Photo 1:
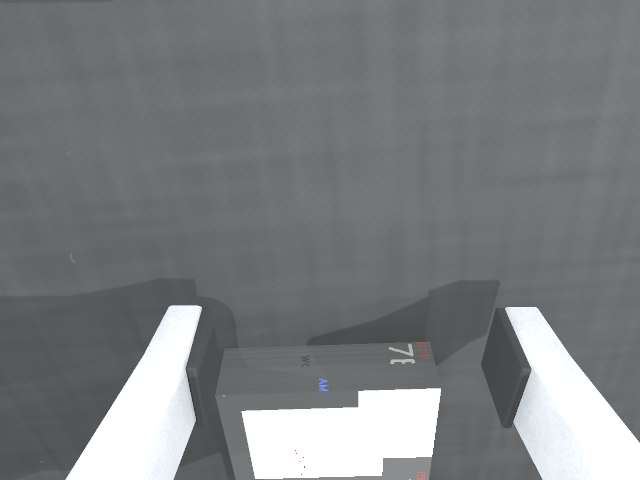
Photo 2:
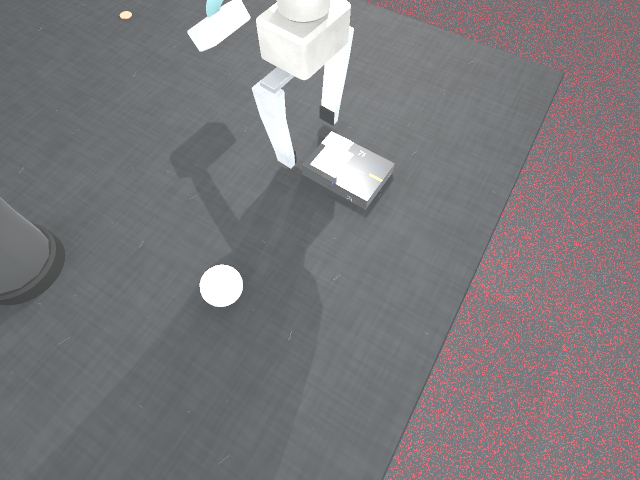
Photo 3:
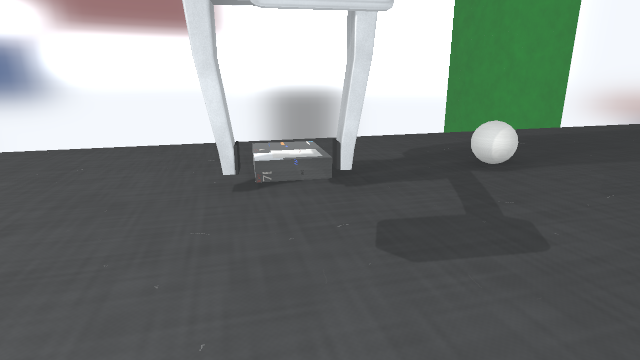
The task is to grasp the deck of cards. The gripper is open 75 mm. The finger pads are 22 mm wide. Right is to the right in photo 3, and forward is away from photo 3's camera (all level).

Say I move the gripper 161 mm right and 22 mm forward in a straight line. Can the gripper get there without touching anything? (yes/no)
yes
